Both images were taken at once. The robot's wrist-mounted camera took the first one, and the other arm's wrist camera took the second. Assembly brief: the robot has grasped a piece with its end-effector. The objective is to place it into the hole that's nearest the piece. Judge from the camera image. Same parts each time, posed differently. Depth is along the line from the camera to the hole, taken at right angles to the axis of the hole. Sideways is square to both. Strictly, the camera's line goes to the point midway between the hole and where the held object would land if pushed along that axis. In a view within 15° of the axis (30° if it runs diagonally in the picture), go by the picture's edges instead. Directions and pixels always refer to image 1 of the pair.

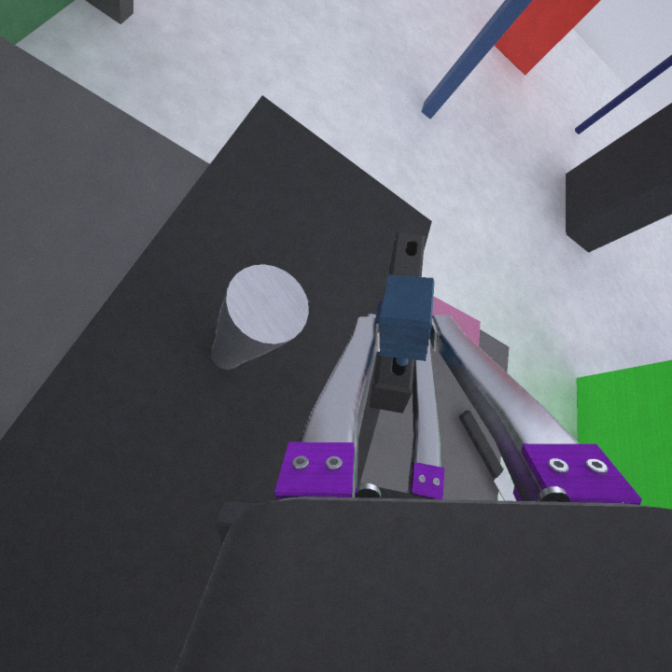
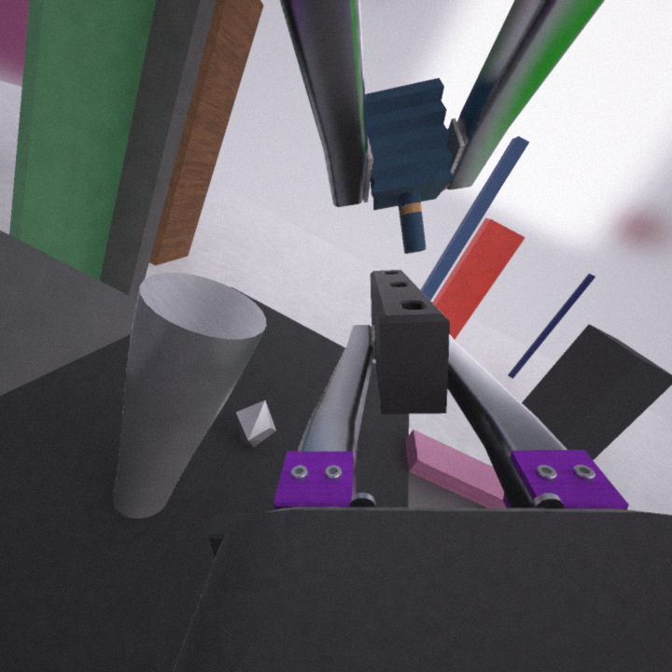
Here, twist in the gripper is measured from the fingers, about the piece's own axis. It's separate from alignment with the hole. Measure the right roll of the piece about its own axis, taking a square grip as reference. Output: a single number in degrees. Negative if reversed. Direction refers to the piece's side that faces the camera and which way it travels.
-10

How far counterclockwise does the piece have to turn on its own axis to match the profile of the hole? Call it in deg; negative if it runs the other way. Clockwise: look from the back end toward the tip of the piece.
+1

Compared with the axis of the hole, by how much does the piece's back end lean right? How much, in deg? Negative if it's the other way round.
-8
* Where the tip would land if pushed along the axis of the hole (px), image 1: (397, 371)

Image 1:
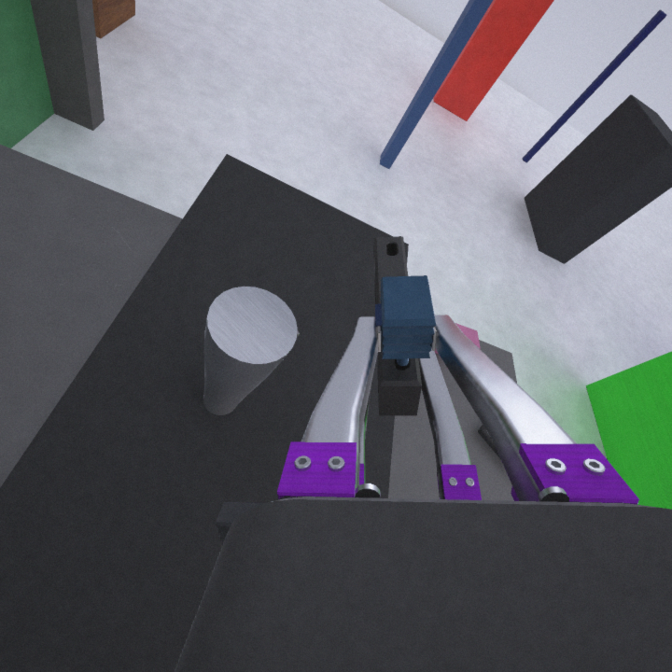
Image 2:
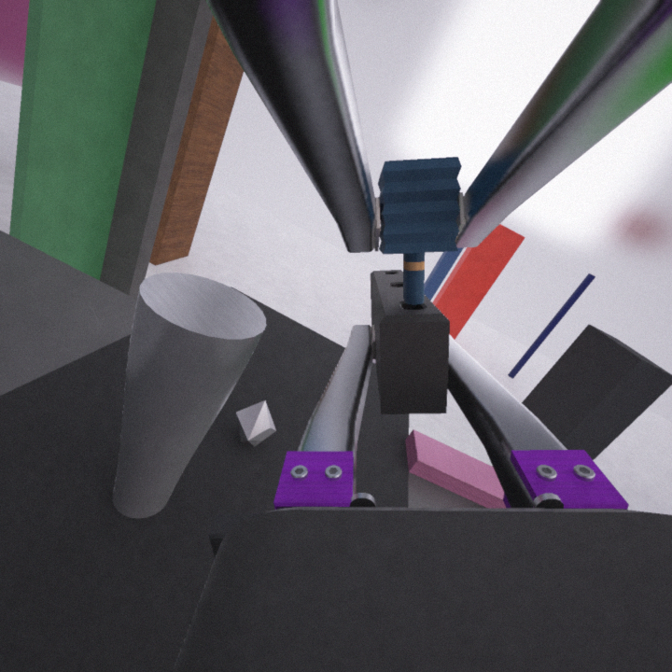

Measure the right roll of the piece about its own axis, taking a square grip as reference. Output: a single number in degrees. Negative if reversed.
0

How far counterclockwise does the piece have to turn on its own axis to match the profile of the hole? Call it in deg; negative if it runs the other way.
0

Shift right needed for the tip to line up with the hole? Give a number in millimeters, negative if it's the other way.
0

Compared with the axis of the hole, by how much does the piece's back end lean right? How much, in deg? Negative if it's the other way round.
0
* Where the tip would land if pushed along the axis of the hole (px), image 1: (401, 357)

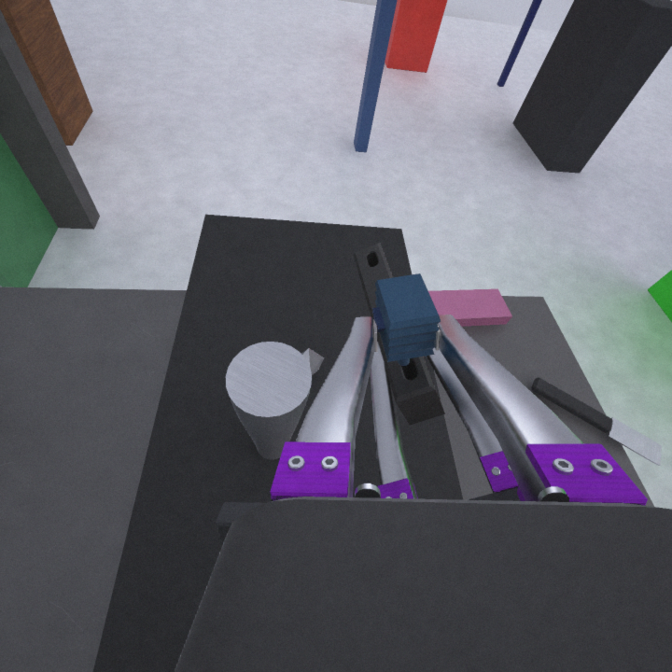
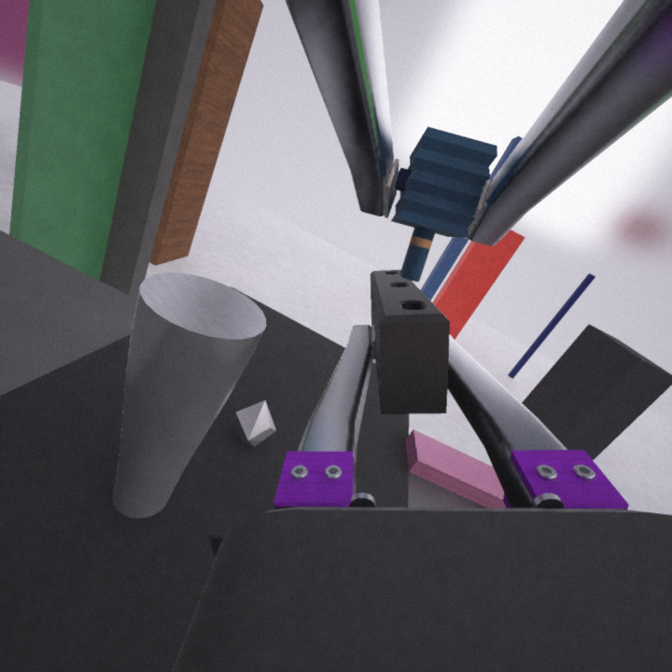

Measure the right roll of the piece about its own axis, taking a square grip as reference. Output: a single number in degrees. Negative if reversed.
+10

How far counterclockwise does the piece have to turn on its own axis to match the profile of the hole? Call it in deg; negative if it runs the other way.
+1

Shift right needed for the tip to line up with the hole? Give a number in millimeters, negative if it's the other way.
+1

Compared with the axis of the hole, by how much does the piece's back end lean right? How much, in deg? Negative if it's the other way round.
+18
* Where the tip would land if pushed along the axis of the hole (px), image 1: (405, 364)

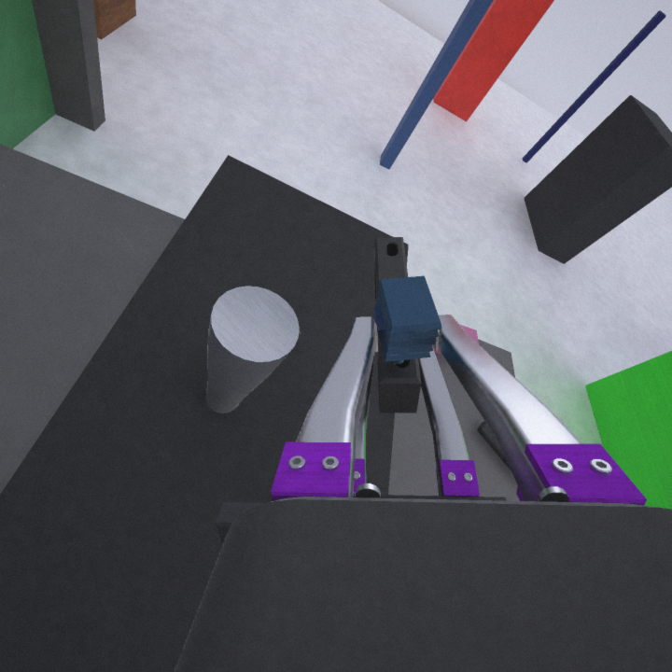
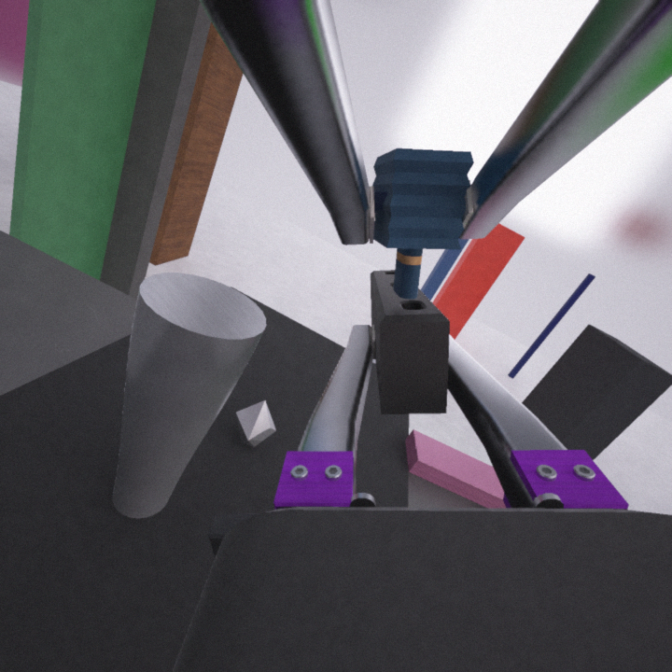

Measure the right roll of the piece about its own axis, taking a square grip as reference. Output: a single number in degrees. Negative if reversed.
+9

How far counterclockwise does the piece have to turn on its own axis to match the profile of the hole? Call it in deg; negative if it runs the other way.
-9

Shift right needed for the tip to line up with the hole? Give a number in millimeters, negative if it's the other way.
+3

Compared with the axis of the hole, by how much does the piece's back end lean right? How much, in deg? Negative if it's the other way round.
+6
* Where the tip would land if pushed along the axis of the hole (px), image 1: (396, 357)

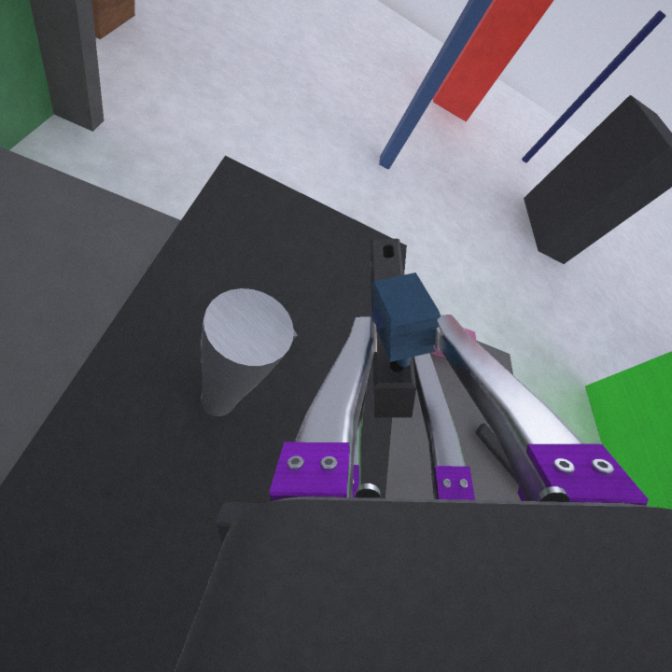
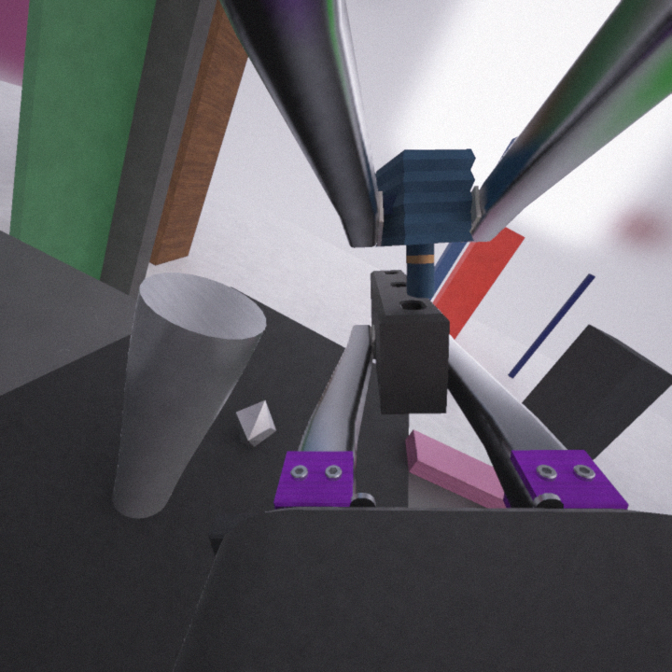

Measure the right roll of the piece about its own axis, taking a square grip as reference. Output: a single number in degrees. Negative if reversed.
+14

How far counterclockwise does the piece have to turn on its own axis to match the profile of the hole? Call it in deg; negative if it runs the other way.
-14

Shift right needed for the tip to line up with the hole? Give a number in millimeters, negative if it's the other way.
-3

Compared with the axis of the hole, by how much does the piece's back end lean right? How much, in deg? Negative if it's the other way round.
-1
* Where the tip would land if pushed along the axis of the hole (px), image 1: (401, 360)

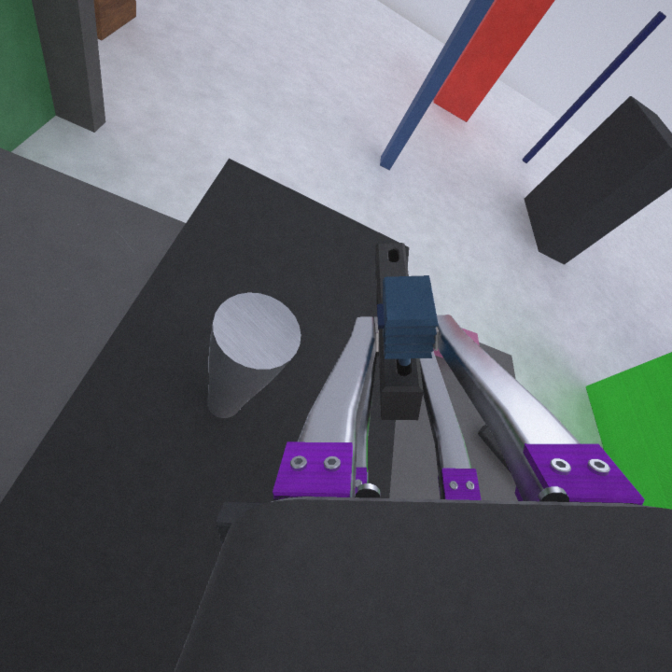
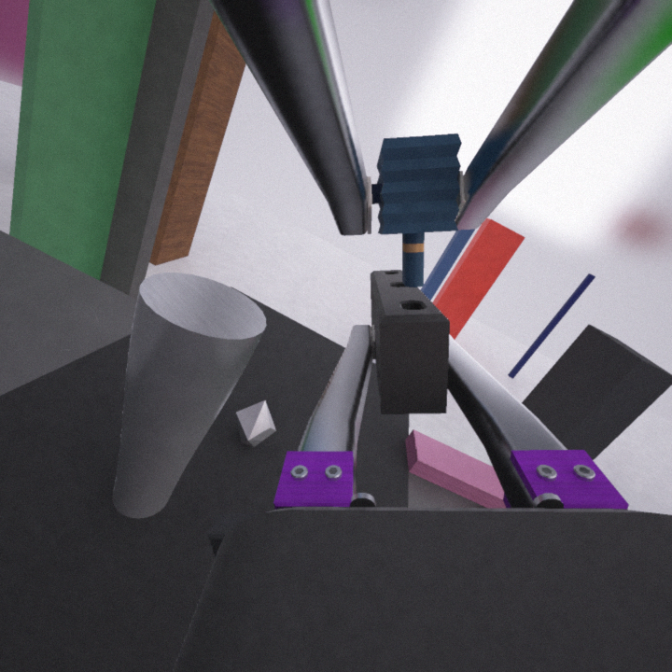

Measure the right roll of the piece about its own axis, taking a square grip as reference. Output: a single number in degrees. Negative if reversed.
0

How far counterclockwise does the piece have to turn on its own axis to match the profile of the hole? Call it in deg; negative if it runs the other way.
0

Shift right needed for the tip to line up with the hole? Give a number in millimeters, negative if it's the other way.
0

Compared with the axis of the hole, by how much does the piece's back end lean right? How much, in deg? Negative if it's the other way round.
0
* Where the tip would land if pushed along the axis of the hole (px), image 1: (403, 363)
